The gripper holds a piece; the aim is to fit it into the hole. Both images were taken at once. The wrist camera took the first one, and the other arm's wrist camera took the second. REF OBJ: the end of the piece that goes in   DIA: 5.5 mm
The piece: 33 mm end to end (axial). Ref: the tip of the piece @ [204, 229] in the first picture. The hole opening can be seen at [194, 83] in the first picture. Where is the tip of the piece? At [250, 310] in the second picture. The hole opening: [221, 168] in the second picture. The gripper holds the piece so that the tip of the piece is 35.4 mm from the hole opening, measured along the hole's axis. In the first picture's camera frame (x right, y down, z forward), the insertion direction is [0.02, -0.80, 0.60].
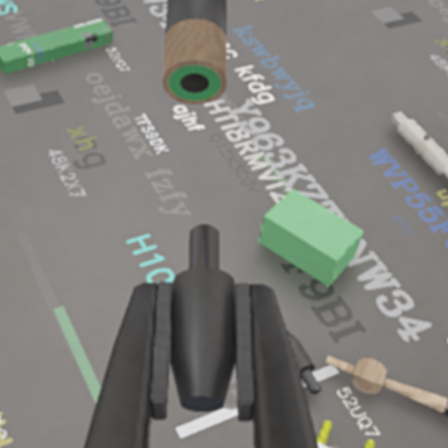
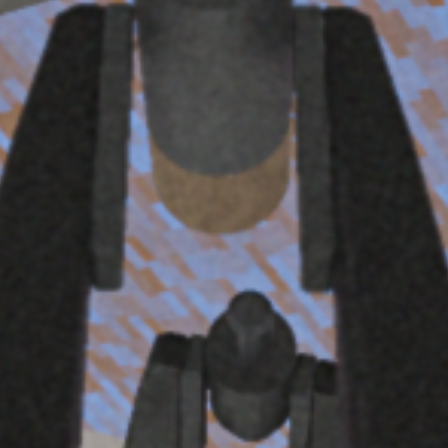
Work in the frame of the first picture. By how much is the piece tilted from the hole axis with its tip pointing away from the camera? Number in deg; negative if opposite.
0
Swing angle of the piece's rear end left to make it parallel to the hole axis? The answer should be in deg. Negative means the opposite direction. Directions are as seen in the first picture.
0
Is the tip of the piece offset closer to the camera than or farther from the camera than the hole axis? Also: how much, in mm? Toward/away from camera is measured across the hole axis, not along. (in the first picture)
Farther, 1 mm
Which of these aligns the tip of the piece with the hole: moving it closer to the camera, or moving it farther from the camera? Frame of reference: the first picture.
Closer
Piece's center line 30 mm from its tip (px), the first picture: [202, 386]
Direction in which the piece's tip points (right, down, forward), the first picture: [0.02, -0.80, 0.60]
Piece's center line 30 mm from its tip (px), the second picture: [252, 405]
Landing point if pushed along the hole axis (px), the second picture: [247, 165]
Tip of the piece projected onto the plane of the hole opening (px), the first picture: [206, 85]
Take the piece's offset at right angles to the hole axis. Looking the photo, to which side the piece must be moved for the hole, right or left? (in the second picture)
Left
